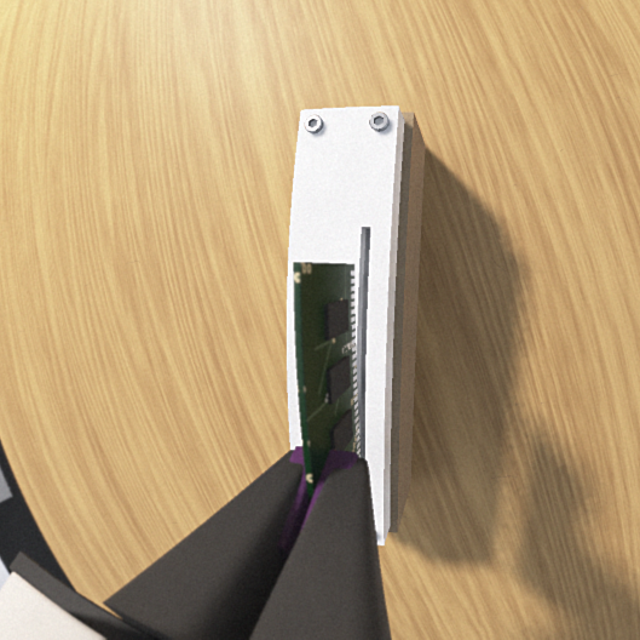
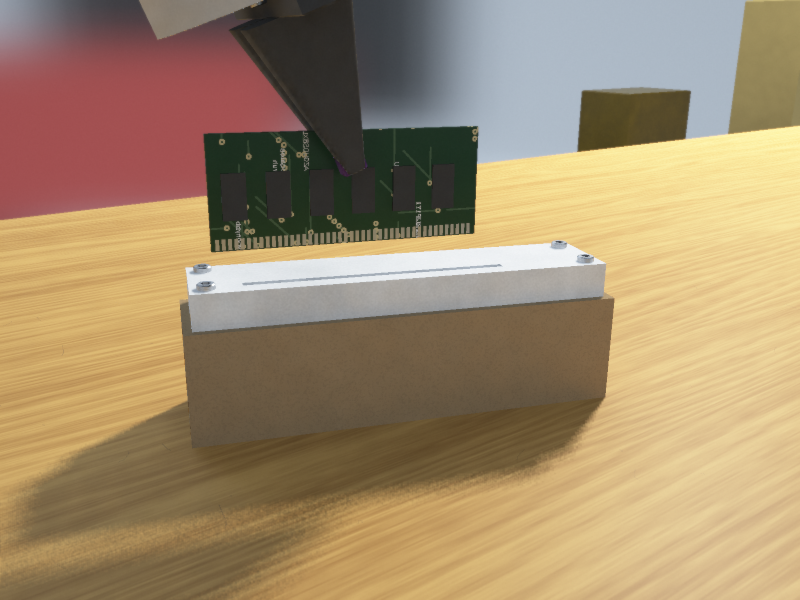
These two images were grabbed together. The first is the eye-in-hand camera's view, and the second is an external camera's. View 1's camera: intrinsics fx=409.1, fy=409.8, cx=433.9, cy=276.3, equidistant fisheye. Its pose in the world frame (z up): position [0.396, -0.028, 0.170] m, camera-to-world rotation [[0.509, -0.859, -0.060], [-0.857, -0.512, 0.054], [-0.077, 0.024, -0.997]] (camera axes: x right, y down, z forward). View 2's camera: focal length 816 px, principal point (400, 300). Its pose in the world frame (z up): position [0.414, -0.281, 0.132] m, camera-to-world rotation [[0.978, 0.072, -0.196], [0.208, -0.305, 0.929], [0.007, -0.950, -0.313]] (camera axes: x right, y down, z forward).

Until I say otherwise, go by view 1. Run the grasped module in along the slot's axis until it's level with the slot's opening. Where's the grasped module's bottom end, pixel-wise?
(366, 410)

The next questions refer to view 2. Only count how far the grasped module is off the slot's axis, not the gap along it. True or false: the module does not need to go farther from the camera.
False

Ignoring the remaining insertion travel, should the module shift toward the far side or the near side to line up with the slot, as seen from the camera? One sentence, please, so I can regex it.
It should shift toward the far side.

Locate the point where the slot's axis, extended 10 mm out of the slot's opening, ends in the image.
(377, 246)

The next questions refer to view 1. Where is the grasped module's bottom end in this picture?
(356, 425)

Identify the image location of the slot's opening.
(361, 378)

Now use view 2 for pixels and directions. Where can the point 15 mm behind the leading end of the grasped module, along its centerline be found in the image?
(348, 197)

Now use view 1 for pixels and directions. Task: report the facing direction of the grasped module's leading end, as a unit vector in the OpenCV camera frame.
[0.08, -0.02, 1.00]

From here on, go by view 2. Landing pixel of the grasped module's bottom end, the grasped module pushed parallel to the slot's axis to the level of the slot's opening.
(349, 278)

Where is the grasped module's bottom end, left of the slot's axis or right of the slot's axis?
left

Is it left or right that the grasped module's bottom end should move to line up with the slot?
right

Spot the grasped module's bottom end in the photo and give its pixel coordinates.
(348, 242)

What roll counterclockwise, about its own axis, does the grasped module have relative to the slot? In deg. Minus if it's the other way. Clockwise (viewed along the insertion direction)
+3

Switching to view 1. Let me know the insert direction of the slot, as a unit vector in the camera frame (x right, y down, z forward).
[0.08, -0.02, 1.00]

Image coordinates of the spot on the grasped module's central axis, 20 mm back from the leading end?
(335, 455)

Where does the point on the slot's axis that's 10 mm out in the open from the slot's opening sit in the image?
(352, 387)

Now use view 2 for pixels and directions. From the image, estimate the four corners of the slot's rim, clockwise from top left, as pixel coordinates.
(244, 282), (497, 264), (500, 266), (245, 285)

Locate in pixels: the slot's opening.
(377, 274)

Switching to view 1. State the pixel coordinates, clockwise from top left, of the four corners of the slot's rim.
(361, 229), (370, 229), (366, 503), (357, 501)

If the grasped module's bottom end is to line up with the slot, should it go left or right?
left

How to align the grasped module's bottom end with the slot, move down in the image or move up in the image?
up

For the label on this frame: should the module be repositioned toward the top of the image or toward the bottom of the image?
Top
